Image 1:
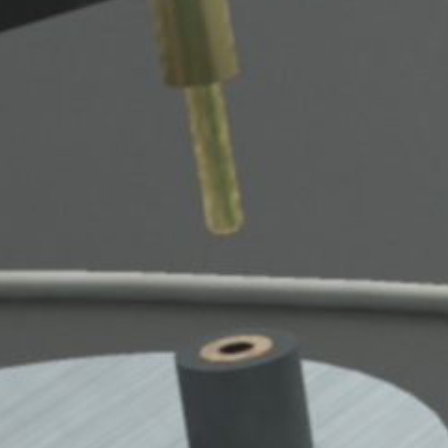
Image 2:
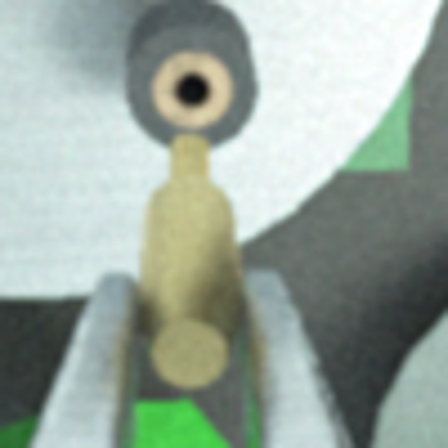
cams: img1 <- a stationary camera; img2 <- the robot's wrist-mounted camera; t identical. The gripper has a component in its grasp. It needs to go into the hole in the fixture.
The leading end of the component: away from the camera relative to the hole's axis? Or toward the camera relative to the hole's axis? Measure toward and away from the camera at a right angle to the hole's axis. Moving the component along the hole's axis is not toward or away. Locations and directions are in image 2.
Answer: away

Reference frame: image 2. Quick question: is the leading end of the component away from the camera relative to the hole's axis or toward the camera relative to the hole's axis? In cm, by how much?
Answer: away, 0.15 cm

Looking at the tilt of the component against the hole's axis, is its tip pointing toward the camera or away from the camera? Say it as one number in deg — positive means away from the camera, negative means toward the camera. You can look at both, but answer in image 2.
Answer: 0

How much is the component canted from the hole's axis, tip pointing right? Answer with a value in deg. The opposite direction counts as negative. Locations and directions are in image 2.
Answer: 1
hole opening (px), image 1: (236, 348)
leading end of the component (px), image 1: (226, 229)
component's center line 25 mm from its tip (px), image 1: (190, 15)
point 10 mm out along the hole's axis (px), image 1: (223, 265)
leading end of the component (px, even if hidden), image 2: (188, 151)
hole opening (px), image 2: (192, 90)
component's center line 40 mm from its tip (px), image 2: (189, 330)
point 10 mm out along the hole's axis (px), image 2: (194, 120)
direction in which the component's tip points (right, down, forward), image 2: [-0.02, -0.41, 0.91]
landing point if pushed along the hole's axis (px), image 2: (185, 104)
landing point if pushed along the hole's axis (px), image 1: (244, 351)
